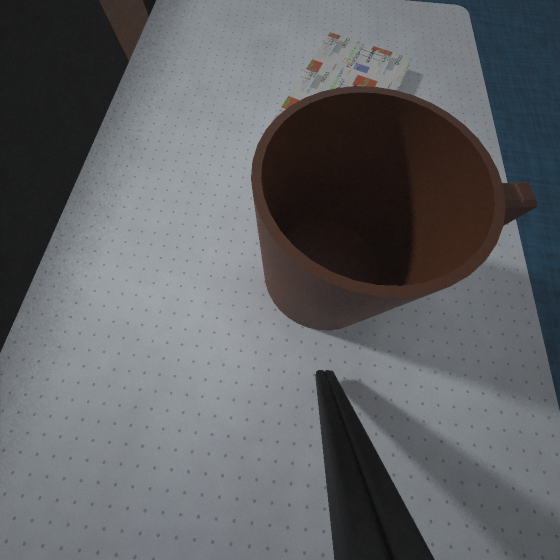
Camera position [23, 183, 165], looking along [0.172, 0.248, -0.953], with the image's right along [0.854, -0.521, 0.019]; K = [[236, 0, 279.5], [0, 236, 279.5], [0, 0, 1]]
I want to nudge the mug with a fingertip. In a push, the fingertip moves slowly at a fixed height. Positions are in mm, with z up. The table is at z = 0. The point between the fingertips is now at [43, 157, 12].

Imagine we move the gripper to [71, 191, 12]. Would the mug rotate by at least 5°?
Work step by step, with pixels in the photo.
The push goes from [324, 373] to [330, 303].
In the photo, it goes mostly up.
The center of mass is at [346, 246]. Projected to the push's height, it's at [334, 264].
The push's line passes through the center of mass.
Pushing up, through the center of mass, slides it with almost no turn.
Answer: No
